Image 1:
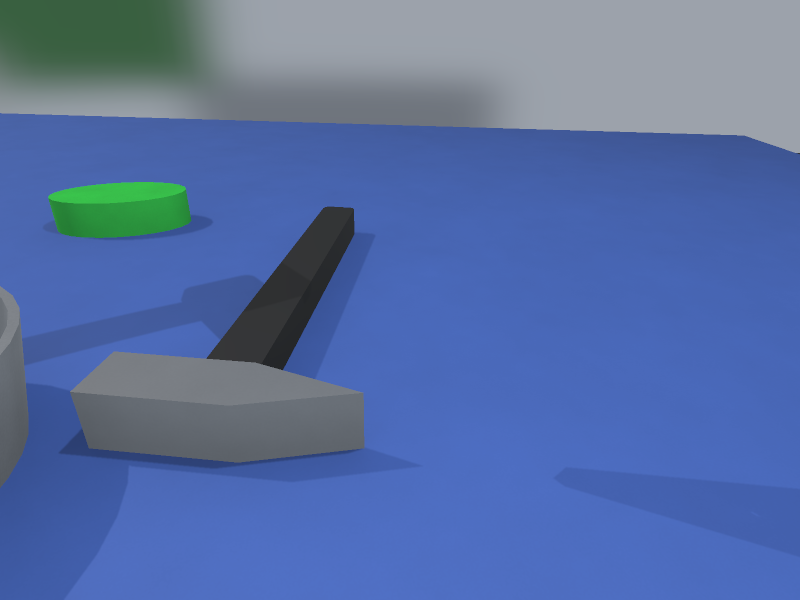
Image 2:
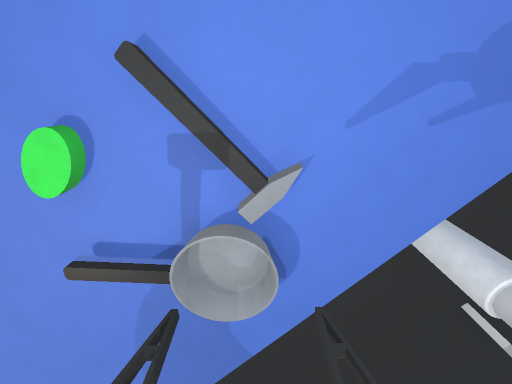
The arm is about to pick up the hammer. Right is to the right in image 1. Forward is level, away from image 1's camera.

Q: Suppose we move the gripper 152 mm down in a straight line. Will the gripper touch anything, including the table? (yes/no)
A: no
